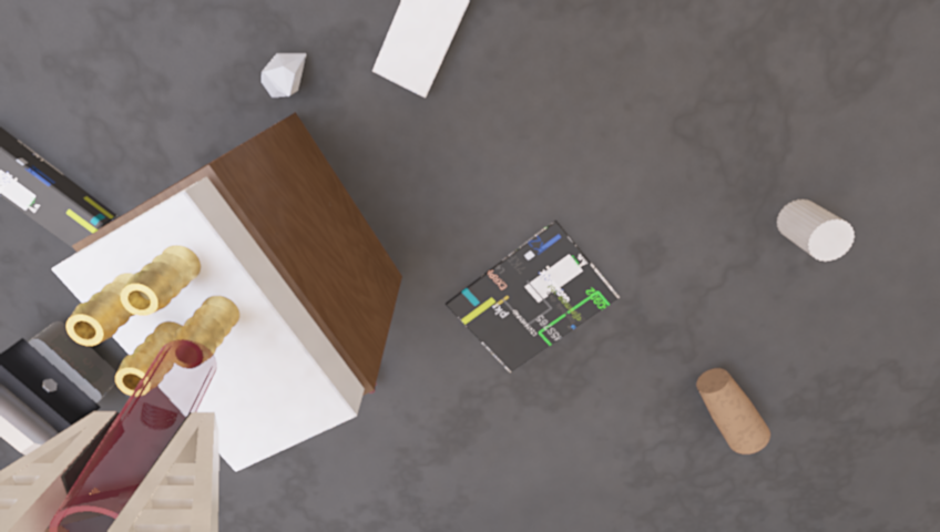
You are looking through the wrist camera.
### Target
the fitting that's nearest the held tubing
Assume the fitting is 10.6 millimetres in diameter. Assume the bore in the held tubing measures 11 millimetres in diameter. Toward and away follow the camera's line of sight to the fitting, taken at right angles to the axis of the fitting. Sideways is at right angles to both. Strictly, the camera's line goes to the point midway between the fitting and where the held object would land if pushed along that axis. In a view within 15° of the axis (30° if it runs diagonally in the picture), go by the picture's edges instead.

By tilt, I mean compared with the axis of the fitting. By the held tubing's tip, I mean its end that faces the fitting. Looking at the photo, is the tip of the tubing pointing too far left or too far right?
It's pointing too far left.

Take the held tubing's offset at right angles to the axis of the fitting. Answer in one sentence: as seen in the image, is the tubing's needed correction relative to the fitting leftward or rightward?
Its needed correction is leftward.

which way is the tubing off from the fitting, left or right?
right
